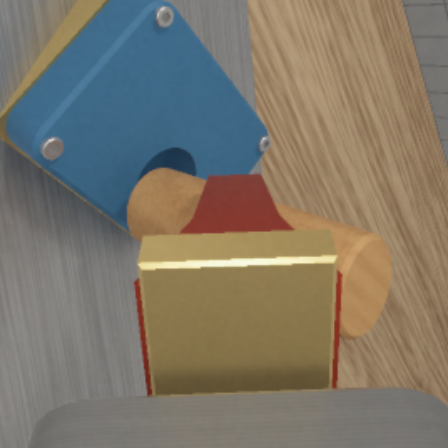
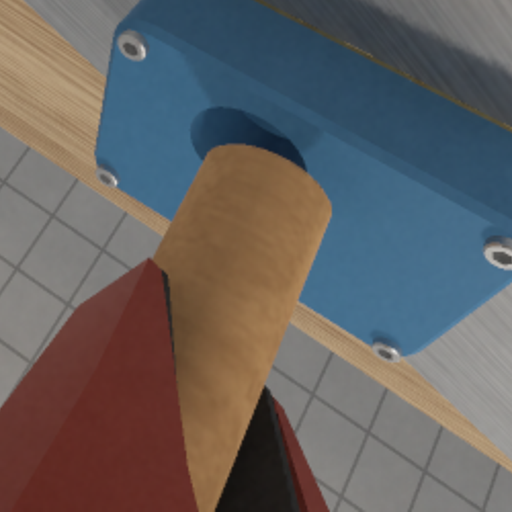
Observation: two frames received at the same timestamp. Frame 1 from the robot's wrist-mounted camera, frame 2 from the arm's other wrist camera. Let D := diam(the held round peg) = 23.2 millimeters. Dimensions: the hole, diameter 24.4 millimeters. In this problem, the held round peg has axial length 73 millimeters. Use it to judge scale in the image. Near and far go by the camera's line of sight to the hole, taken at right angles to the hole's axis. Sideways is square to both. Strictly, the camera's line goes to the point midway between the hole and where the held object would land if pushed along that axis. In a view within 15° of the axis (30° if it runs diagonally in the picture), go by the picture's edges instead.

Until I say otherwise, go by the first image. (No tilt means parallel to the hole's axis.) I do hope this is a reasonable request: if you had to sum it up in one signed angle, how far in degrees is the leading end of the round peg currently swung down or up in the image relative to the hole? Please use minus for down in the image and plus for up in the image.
-9°
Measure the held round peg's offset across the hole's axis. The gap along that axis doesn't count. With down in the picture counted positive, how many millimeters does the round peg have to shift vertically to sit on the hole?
-7 mm
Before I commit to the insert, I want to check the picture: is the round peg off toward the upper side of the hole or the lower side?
It's off toward the lower side in the picture.
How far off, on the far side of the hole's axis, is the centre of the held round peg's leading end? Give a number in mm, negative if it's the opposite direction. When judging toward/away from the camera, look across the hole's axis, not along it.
-7
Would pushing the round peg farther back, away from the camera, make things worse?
No
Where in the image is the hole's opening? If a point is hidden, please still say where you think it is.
(166, 183)
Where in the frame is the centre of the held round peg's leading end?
(155, 204)
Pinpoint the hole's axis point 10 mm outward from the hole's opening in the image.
(185, 195)
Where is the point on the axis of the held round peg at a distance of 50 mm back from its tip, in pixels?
(284, 255)
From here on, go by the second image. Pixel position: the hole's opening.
(246, 155)
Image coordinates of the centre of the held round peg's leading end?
(269, 181)
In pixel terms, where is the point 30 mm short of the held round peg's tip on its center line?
(194, 343)
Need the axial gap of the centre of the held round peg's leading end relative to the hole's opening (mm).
8 mm
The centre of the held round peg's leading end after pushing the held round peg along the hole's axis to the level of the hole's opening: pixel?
(286, 149)
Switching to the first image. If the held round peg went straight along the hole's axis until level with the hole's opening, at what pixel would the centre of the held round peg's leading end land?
(141, 194)
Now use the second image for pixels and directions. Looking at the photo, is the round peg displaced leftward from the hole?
No
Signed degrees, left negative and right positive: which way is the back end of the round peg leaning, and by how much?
+4°
